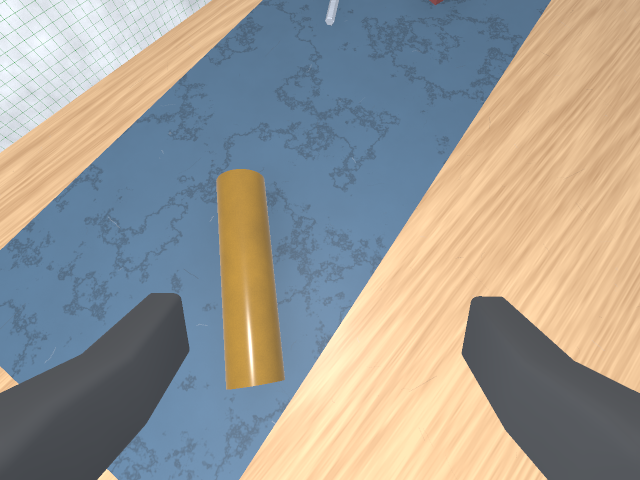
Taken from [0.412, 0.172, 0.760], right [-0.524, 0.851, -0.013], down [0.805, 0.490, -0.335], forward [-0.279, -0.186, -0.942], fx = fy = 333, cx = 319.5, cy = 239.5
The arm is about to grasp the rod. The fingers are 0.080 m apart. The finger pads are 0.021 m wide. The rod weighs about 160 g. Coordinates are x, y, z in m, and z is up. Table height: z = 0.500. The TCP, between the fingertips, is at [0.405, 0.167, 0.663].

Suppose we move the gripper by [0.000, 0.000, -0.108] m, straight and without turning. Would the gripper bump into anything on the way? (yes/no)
no

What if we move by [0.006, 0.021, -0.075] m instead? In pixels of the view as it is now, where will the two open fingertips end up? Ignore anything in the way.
[273, 373] and [439, 375]

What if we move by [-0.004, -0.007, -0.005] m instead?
[182, 304] and [442, 306]

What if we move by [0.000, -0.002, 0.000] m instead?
[179, 320] and [458, 323]

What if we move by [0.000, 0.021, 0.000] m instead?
[243, 365] and [536, 369]

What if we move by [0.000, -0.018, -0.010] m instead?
[155, 298] and [401, 301]

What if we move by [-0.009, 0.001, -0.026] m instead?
[230, 310] and [449, 312]

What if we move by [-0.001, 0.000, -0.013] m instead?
[202, 327] and [450, 330]

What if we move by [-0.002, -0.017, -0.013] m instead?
[166, 297] and [405, 299]
